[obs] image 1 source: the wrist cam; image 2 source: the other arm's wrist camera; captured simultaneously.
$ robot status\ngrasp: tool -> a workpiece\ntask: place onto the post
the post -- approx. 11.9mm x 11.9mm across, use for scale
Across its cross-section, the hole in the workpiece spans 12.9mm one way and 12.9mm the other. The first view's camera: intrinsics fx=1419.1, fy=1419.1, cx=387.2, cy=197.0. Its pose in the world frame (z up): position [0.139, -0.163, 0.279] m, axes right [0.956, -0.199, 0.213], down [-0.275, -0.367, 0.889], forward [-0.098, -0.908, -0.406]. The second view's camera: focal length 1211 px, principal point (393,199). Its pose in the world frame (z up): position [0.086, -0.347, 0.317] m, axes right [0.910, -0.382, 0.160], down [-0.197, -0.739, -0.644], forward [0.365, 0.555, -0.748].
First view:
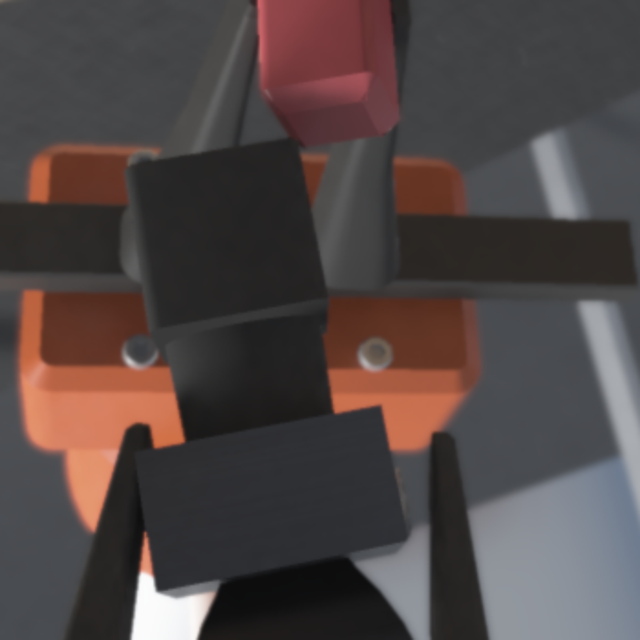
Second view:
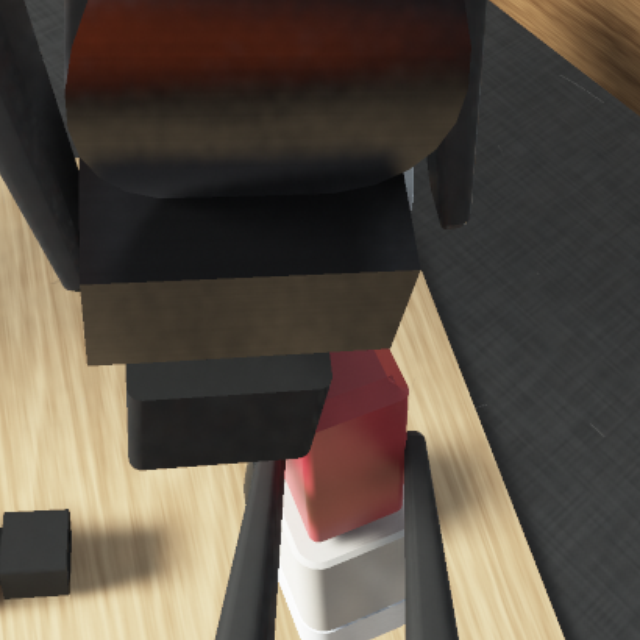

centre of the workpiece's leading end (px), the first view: (216,177)
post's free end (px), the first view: (333,125)
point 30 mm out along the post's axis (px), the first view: (349,416)
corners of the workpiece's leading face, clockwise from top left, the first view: (122,164), (297,134), (299,188), (142,215)
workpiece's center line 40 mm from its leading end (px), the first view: (286,579)
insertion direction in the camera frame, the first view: [-0.07, -0.91, 0.41]
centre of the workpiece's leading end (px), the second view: (215,381)
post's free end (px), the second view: (336,358)
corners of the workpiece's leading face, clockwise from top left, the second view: (123,308), (293,300), (311,458), (128,472)
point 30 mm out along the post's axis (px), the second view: (328,168)
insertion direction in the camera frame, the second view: [-0.02, 0.62, 0.78]
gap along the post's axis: 3.7 mm
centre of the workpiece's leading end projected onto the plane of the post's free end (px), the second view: (219,400)
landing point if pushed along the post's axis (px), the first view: (215,144)
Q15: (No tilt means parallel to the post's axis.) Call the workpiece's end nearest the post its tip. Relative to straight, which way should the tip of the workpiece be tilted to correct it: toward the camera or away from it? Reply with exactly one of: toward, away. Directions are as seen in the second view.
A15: toward
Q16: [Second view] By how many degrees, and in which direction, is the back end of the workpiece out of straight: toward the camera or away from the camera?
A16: 7°, toward the camera
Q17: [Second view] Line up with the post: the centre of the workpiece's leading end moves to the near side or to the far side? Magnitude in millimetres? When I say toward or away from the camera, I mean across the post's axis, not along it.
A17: far side, 3.1 mm
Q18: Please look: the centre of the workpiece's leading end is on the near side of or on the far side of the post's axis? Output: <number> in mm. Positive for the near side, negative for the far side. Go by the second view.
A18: 3.1
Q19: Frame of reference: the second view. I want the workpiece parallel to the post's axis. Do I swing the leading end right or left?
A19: right
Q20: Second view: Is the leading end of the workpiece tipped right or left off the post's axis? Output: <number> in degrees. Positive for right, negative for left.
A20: -8
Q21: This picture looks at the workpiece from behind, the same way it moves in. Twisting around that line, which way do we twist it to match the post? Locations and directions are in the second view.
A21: Counterclockwise.
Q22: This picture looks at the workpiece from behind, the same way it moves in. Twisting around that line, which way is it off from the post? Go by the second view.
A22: Clockwise.
